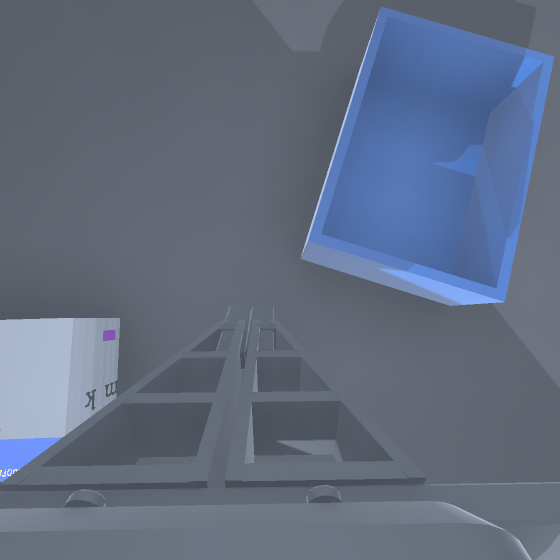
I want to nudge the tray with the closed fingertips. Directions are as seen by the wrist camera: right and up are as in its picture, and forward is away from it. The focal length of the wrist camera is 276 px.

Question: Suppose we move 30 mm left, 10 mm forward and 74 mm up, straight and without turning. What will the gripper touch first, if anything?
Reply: Nothing

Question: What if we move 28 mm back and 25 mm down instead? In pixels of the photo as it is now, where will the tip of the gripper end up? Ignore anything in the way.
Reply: (243, 399)

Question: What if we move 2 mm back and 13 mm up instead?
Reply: (251, 284)

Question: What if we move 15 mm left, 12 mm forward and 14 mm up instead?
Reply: (222, 280)
